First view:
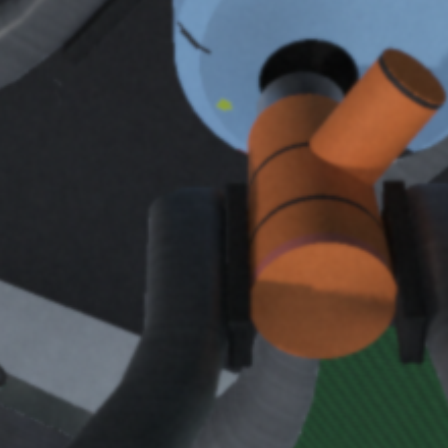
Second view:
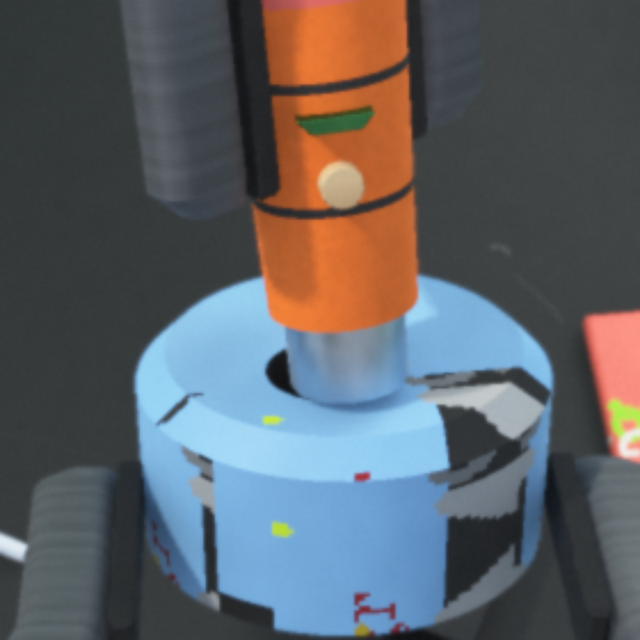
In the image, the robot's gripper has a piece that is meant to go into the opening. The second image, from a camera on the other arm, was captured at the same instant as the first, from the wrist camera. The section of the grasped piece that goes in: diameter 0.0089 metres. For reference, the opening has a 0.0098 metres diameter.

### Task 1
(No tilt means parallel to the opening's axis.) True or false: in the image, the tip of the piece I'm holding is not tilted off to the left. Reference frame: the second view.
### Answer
True
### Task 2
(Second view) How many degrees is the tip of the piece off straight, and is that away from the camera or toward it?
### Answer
5°, toward the camera
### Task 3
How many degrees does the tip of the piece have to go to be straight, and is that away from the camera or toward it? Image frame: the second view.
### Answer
5°, away from the camera
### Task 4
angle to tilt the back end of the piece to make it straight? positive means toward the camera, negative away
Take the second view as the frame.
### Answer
+5°
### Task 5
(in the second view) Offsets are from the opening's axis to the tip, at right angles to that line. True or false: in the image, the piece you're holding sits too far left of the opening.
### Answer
False
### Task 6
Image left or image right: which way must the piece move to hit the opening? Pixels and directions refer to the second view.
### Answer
Image left
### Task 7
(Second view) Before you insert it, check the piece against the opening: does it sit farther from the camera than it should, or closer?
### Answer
Closer
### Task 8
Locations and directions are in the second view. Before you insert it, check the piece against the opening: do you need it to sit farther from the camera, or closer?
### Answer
Farther
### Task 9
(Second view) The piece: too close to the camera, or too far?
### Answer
Too close
